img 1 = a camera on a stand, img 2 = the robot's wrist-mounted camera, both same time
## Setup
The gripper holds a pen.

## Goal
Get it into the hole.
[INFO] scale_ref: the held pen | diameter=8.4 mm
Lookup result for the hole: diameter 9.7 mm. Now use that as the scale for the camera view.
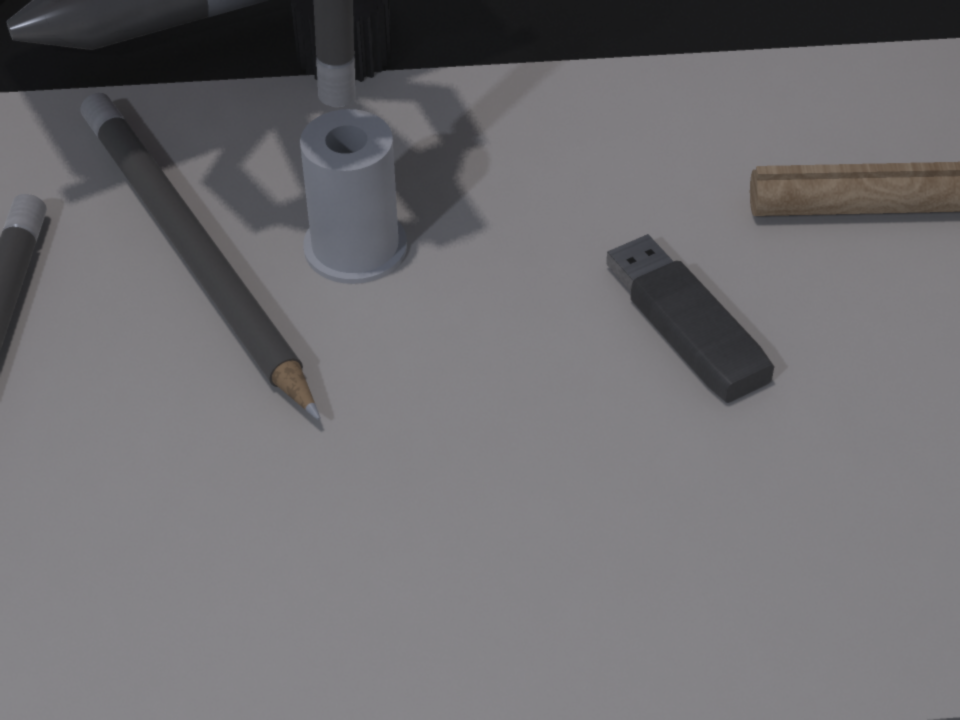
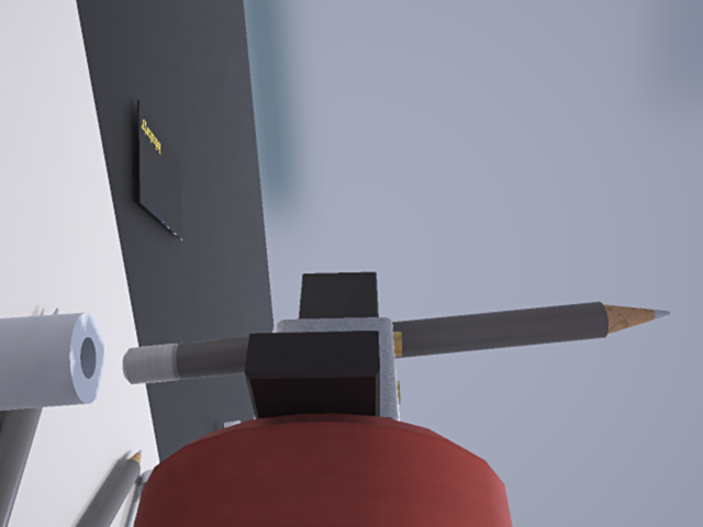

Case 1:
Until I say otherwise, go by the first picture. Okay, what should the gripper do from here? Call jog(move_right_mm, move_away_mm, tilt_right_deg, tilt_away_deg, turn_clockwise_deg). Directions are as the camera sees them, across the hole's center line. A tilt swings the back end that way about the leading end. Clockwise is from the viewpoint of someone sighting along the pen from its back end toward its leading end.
jog(1.3, -3.2, -2, -1, 0)
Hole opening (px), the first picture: (346, 139)
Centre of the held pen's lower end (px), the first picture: (336, 98)
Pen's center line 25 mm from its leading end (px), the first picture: (333, 7)
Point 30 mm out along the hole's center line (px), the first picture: (337, 34)
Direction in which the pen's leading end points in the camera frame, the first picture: [-0.03, 0.68, 0.74]
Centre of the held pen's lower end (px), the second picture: (127, 366)
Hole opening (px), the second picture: (88, 357)
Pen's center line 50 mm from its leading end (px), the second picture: (343, 345)
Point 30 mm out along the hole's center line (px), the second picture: (217, 348)
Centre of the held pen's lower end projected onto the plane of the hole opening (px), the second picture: (85, 369)
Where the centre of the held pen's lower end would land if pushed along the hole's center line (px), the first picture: (339, 130)

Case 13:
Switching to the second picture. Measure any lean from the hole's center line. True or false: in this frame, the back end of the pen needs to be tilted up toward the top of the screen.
False

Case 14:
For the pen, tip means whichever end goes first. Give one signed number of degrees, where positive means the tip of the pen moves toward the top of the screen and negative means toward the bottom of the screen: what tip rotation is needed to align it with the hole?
2

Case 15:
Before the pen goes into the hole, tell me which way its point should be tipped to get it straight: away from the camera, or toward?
Toward

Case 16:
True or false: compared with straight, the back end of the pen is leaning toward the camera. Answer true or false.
true
